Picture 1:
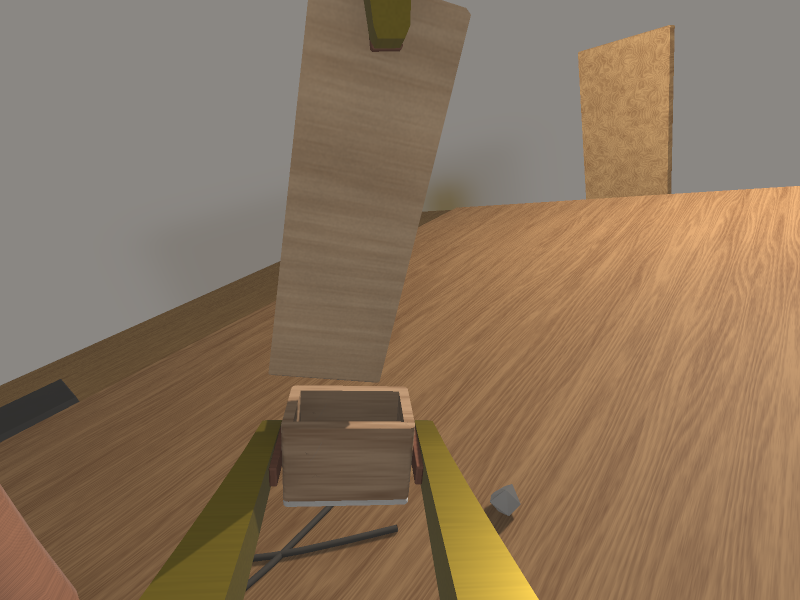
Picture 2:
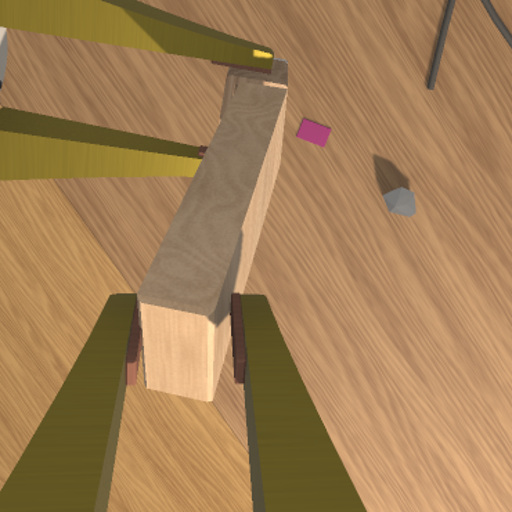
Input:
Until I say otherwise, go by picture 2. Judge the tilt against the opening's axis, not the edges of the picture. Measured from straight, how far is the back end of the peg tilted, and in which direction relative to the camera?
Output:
7.8°, away from the camera

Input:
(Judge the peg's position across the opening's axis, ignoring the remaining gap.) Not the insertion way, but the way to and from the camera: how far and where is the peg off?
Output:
9.0 mm too close to the camera

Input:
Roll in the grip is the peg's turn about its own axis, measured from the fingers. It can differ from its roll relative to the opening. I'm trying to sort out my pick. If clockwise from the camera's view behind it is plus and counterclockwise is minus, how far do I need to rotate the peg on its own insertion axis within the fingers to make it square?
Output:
2.0°

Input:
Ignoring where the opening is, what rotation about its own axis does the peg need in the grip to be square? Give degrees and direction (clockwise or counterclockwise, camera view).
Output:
2.0° clockwise

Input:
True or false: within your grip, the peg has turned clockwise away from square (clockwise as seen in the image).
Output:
False

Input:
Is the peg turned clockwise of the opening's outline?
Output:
No.

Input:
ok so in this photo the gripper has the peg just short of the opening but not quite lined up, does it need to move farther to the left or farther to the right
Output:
farther to the left

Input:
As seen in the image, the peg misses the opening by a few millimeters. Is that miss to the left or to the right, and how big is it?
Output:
To the right, 4.8 mm

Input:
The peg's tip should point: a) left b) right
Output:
a

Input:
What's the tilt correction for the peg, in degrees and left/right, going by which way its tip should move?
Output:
7.7° left
